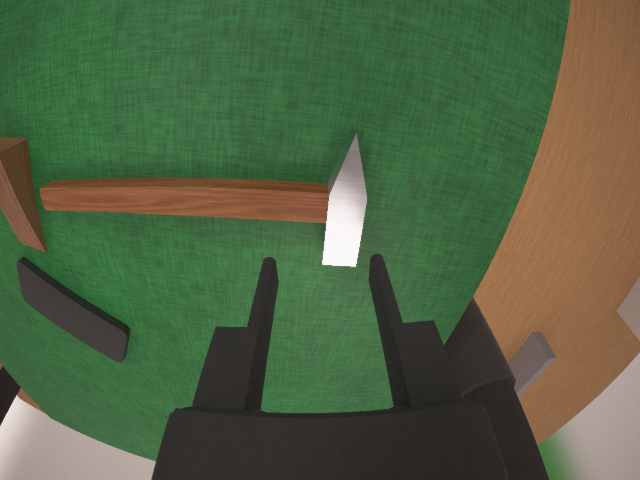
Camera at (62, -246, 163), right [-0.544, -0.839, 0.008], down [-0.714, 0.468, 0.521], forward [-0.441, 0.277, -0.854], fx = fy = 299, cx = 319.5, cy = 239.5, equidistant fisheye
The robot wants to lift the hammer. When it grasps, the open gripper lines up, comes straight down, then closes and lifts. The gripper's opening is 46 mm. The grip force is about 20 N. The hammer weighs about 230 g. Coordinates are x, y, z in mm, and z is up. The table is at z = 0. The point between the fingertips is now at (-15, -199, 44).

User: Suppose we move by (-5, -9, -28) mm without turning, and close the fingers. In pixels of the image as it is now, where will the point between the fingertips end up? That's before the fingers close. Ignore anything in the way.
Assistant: (340, 239)

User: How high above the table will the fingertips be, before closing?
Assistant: 16 mm

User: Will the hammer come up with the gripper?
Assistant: Yes.

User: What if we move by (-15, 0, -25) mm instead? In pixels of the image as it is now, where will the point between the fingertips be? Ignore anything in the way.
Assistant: (336, 261)

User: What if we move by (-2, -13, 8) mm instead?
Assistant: (349, 271)

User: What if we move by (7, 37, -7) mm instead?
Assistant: (259, 283)

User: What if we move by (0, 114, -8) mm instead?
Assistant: (184, 332)

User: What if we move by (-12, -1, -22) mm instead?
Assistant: (334, 260)

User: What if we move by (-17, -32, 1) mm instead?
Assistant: (394, 265)

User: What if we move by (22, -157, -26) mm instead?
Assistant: (540, 81)
